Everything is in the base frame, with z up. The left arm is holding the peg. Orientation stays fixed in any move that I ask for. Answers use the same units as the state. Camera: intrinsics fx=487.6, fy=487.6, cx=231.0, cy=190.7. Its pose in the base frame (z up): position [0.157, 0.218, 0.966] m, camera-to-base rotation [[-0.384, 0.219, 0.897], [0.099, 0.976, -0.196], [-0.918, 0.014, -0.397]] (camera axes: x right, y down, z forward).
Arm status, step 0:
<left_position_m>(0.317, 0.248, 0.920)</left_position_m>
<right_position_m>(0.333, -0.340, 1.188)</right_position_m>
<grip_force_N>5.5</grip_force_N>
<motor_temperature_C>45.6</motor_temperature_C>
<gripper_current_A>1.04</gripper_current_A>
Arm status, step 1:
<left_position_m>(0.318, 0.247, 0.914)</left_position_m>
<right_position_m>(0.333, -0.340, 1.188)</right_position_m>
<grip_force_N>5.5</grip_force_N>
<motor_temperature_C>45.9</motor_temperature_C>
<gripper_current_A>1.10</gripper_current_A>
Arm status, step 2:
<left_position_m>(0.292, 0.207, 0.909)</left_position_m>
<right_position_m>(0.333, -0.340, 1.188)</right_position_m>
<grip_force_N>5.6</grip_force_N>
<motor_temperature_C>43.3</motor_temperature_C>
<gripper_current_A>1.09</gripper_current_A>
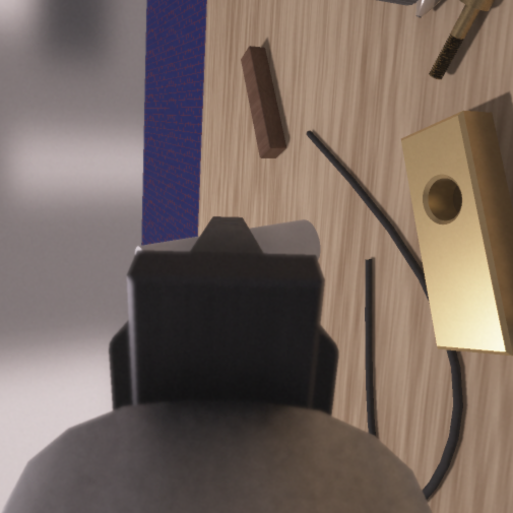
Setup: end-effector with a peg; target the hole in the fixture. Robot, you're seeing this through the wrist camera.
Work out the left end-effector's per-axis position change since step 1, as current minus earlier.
(-0.026, -0.040, -0.005)
